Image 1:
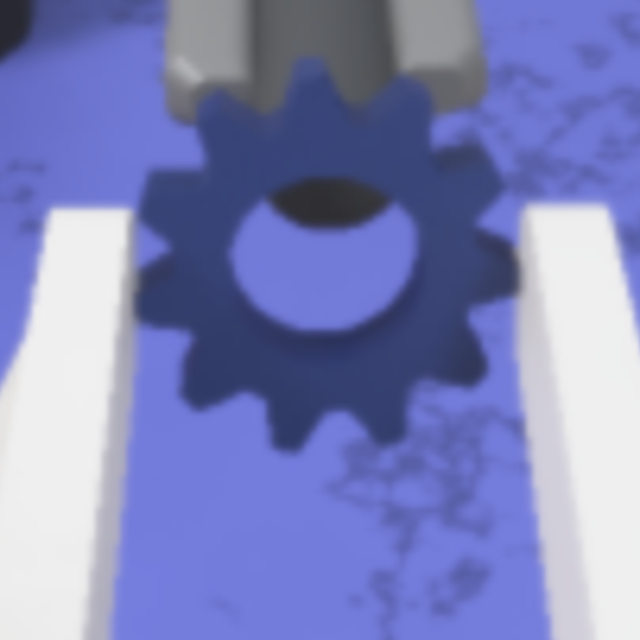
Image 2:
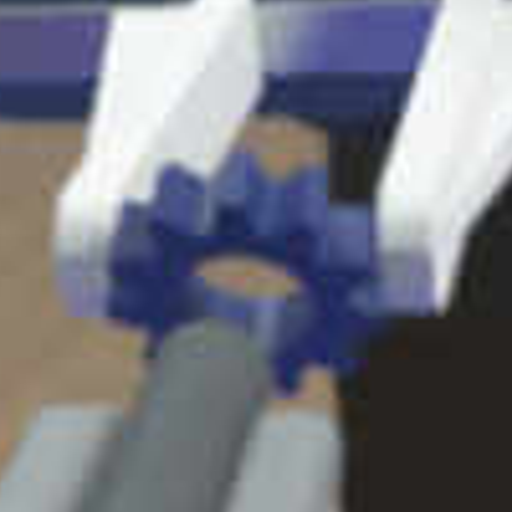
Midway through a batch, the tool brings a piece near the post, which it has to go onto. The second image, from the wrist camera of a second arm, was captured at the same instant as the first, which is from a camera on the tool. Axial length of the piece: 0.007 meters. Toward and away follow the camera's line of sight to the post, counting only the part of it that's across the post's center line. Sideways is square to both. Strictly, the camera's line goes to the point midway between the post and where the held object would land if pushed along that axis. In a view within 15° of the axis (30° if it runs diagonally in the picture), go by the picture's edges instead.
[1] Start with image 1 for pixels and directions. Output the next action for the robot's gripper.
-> Tilt the piece's back end 20° away from the camera, pivoting on its leading end. Move the piece 0.8 mm right and 1.4 mm away from the camera. Then guide it straight on.
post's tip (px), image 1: (331, 176)
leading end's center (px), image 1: (322, 242)
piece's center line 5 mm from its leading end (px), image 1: (325, 261)
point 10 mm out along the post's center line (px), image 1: (336, 258)
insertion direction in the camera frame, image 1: [0.04, -0.43, 0.90]
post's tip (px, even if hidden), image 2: (214, 372)
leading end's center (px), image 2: (242, 307)
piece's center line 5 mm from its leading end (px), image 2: (249, 268)
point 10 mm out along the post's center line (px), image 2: (234, 321)
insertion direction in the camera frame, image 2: [-0.04, 0.43, -0.90]
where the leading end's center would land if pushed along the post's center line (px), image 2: (223, 358)
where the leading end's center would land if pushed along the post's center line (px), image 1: (318, 160)
